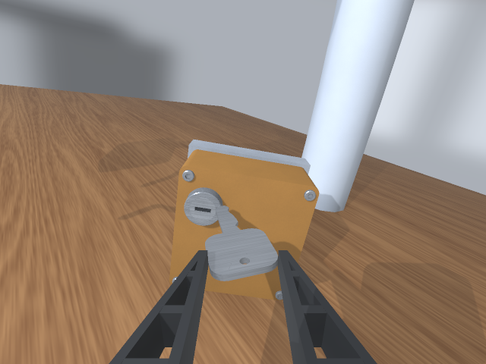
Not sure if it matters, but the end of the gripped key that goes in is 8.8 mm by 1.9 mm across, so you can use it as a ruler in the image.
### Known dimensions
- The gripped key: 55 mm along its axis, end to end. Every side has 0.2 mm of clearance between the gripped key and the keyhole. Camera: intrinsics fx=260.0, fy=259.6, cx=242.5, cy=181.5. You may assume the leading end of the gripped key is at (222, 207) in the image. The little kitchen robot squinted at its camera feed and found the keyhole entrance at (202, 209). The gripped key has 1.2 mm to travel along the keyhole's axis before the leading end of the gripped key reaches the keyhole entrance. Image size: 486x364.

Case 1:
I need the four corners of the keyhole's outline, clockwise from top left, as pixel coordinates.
(195, 206), (211, 209), (210, 212), (194, 210)
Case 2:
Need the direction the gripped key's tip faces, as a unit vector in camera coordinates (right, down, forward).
[-0.25, -0.35, 0.90]
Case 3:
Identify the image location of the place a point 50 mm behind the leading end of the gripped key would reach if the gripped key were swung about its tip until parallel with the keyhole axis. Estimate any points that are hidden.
(212, 267)
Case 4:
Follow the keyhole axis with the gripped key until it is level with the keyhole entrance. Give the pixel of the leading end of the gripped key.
(222, 206)
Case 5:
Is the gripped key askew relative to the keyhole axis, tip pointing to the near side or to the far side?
far side
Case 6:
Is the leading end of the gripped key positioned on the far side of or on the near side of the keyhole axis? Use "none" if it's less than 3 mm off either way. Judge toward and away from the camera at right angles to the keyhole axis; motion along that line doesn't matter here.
near side
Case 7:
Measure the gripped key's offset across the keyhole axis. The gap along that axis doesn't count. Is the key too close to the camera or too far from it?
Too close
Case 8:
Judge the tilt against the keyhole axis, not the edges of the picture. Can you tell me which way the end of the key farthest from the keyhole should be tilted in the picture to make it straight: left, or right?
Left
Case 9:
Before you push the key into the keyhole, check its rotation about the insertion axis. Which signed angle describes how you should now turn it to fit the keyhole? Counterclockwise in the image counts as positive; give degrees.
-13°
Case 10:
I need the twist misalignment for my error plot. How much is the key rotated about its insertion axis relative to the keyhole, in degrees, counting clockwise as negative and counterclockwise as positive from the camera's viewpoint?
13°
